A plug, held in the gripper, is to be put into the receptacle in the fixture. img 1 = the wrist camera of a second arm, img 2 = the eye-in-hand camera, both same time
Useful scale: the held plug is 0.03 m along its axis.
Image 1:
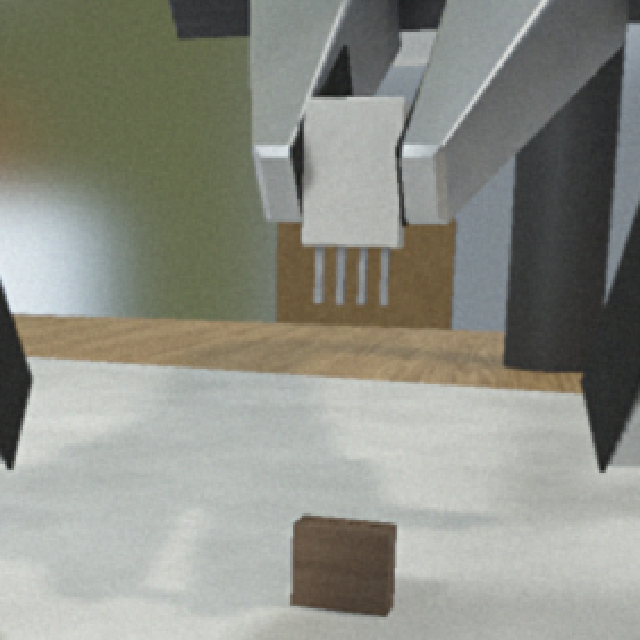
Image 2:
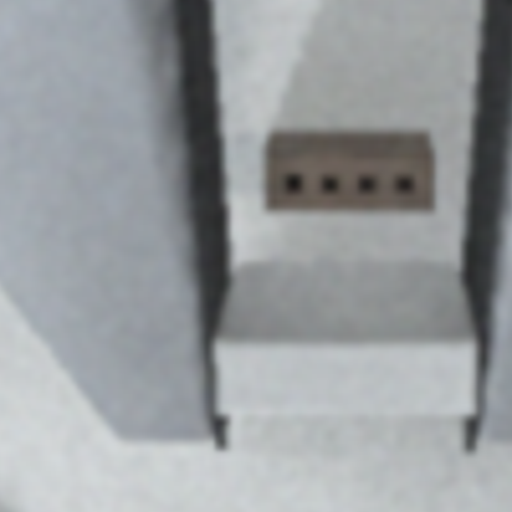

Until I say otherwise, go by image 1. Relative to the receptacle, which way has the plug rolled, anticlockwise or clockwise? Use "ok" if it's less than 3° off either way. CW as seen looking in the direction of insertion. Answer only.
ok

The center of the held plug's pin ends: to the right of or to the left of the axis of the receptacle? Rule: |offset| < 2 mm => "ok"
ok

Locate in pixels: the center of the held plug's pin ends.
(350, 304)

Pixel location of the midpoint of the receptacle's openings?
(345, 522)

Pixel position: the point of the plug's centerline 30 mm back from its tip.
(357, 101)

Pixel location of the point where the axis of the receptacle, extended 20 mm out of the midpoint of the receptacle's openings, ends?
(348, 401)

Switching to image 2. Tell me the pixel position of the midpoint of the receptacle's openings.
(348, 183)

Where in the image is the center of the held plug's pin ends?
(346, 265)

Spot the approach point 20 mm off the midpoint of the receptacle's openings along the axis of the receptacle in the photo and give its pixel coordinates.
(349, 225)

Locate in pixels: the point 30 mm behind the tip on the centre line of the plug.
(346, 377)

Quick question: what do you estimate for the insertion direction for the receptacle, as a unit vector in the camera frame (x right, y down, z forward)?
[-0.01, -0.33, 0.95]

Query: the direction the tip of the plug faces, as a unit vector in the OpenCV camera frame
[-0.01, -0.33, 0.95]

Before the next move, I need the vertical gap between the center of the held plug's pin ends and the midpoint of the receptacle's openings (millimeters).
35.5 mm

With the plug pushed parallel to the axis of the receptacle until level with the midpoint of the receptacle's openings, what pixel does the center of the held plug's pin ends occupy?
(347, 183)

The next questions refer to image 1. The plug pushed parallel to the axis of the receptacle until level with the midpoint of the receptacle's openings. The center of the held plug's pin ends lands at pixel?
(344, 522)

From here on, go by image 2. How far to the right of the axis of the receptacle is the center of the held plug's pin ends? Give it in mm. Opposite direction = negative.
-0.2
